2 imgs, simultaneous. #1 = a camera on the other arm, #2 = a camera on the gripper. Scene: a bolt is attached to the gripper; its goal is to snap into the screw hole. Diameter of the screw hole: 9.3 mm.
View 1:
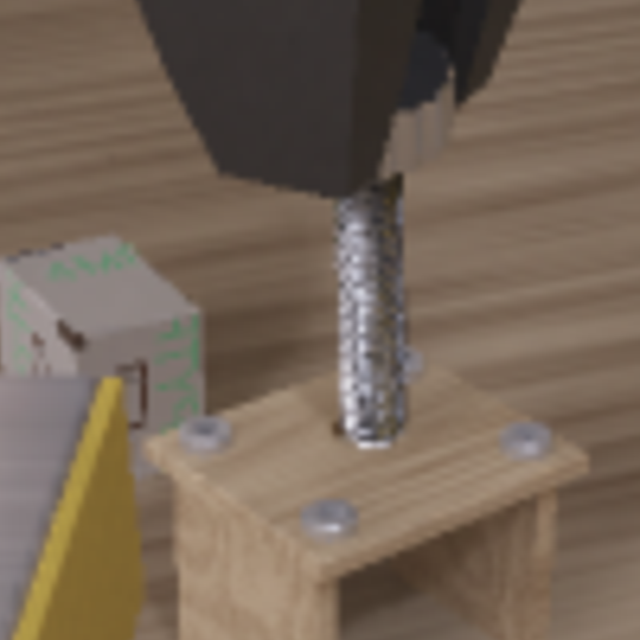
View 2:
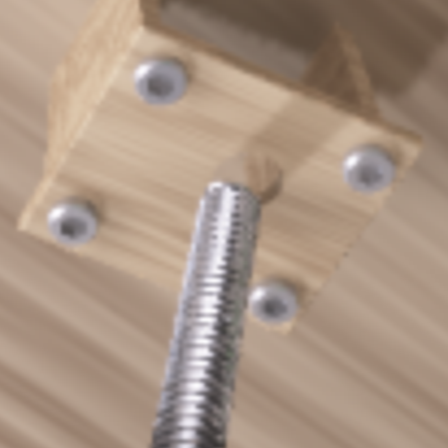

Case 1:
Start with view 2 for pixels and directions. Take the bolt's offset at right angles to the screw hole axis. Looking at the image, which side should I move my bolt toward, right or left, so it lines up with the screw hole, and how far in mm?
Right, 2.6 mm
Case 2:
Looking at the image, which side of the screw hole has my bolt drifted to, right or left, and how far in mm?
Left, 2.6 mm
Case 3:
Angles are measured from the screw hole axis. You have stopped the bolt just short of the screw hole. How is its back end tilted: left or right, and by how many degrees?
Left, 14°
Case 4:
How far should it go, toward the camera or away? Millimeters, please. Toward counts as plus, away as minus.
+1.5 mm
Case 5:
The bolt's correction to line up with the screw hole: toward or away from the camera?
Toward
